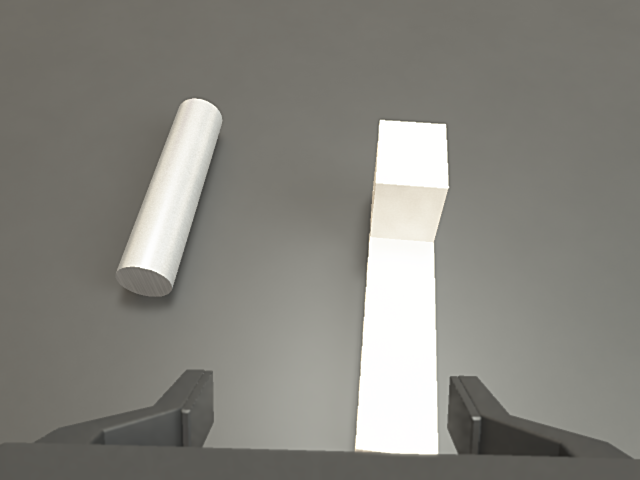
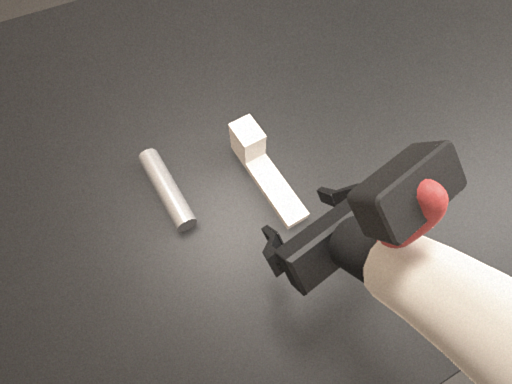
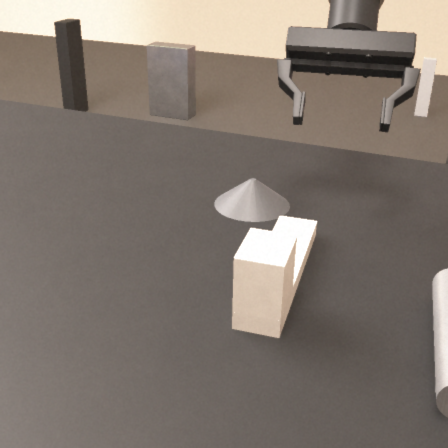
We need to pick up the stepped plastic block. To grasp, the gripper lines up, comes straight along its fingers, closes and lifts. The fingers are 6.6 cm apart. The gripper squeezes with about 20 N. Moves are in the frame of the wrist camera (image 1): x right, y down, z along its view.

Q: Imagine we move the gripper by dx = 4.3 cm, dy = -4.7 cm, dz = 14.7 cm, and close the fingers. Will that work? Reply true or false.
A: true

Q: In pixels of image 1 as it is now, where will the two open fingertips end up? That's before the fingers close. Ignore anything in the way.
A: (343, 234) and (462, 236)

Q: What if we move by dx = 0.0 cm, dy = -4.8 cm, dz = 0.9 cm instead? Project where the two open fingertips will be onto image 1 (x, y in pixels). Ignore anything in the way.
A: (219, 228) and (440, 232)

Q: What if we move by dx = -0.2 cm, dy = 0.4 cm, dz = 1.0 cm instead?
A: (214, 401) and (434, 406)

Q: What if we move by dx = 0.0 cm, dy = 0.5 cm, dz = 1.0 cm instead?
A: (219, 403) and (439, 408)

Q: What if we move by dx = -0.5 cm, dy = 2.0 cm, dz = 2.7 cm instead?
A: (215, 431) and (413, 436)
